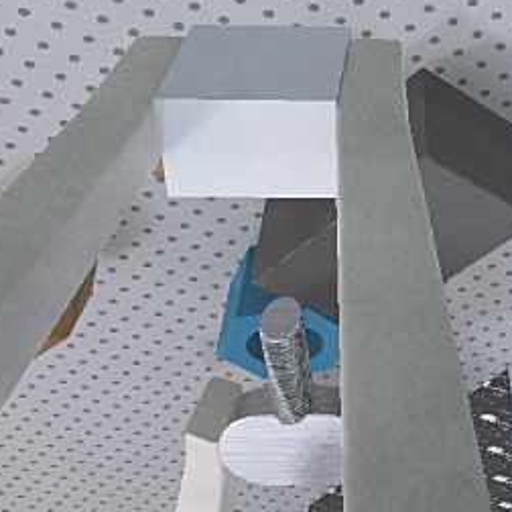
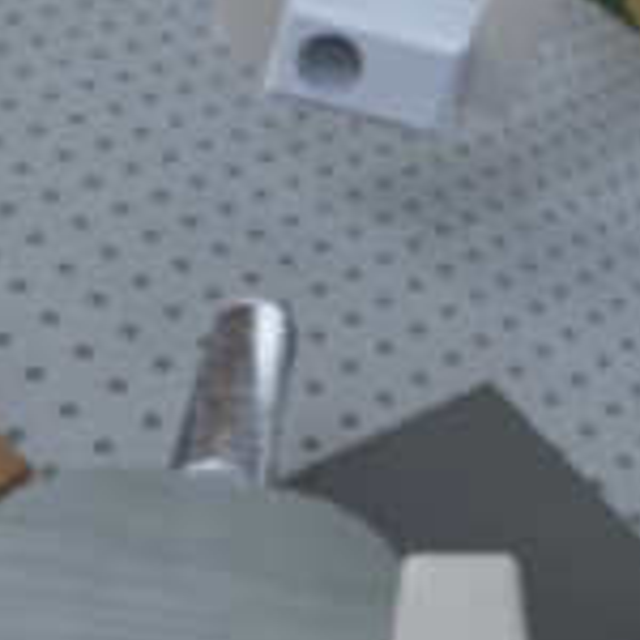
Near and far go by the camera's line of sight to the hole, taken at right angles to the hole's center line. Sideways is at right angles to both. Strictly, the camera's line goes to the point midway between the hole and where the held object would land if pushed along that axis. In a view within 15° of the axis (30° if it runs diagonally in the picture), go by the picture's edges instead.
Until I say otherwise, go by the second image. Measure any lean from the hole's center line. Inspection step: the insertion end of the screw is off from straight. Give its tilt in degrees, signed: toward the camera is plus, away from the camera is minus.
-2°

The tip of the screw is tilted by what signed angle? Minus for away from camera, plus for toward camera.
-2°

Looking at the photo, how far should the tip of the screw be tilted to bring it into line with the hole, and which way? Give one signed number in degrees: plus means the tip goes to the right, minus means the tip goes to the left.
3°

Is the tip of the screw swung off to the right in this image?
No.

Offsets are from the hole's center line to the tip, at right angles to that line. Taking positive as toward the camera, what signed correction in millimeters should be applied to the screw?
+9 mm
